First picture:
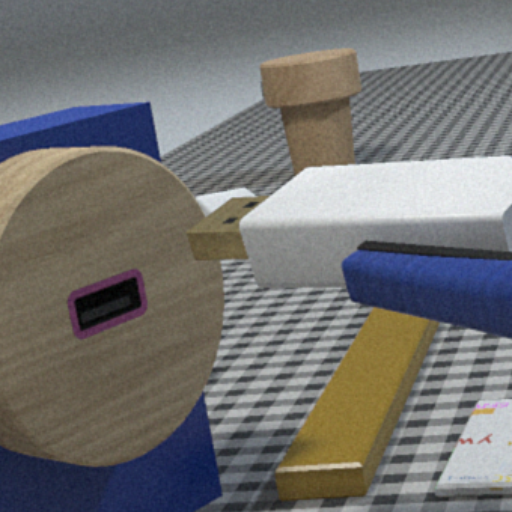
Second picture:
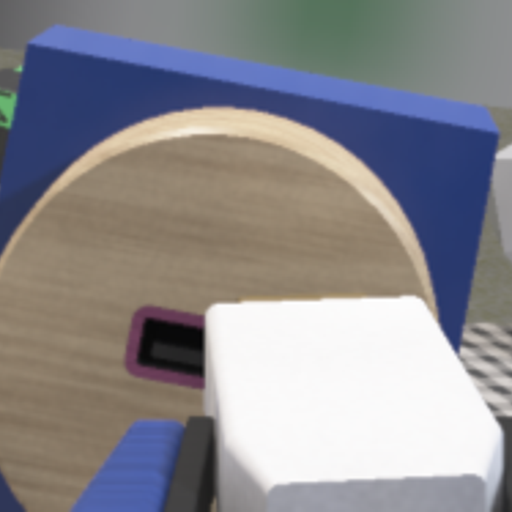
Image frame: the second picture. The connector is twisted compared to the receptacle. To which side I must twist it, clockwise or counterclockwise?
Clockwise
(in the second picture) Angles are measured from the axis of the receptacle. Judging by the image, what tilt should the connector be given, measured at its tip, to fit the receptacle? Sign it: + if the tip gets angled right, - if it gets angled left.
7°
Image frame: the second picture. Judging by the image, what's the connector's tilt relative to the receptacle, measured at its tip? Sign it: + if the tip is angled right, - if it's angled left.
-7°
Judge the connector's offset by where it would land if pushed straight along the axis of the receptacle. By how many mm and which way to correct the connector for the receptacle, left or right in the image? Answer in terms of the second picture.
9.1 mm left
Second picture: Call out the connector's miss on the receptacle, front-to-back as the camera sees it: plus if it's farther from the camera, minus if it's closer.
-9.2 mm
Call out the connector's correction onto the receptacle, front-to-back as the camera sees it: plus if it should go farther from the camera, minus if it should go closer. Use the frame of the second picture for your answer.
+9.2 mm
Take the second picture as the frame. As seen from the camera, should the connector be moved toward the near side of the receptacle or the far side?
far
